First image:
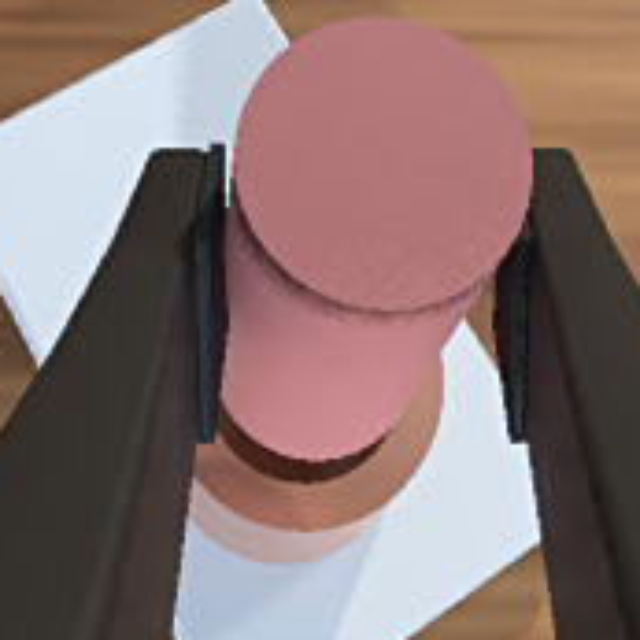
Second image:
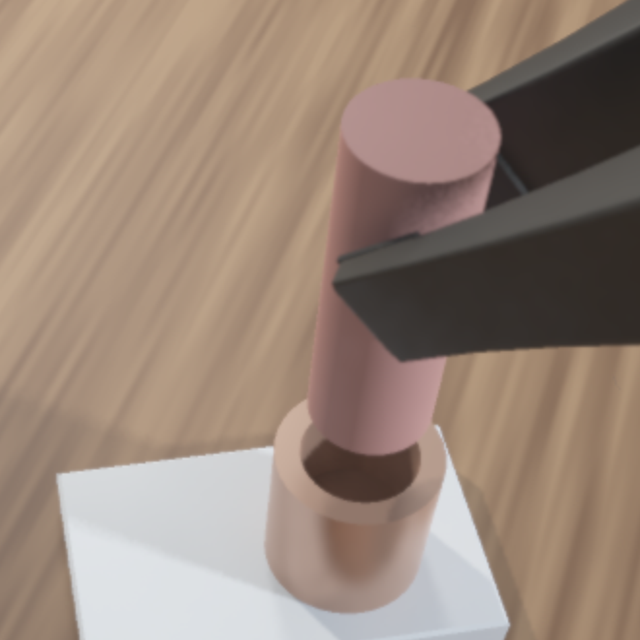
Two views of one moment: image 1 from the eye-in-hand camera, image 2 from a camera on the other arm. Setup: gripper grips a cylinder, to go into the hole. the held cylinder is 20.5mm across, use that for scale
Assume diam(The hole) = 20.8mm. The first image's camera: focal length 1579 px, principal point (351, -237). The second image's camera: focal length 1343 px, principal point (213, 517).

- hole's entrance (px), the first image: (304, 375)
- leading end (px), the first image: (315, 347)
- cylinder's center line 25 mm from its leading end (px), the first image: (340, 277)
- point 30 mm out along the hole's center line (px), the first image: (332, 302)
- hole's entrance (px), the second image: (360, 453)
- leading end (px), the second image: (369, 404)
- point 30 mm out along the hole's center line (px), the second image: (383, 332)
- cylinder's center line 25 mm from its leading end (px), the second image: (389, 296)
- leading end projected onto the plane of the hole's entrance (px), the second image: (360, 453)
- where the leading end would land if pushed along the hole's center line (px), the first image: (304, 375)
